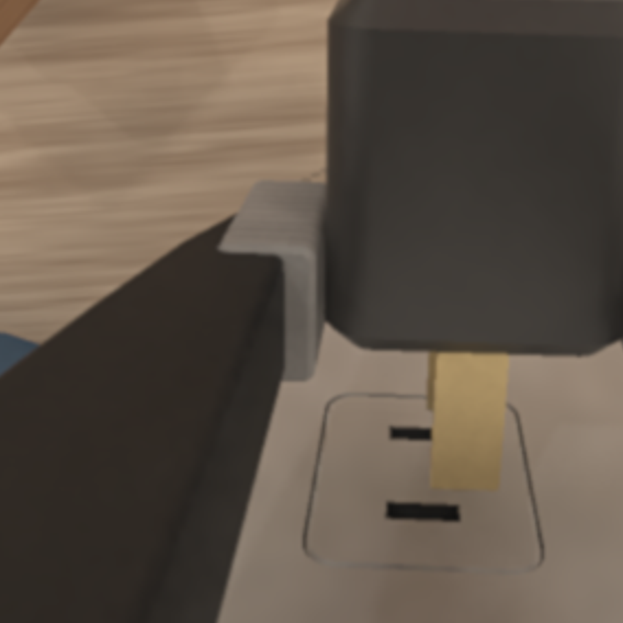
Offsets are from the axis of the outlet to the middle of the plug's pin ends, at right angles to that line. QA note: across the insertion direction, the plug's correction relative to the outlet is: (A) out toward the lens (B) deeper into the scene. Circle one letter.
B
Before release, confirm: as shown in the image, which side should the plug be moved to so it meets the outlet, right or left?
Left
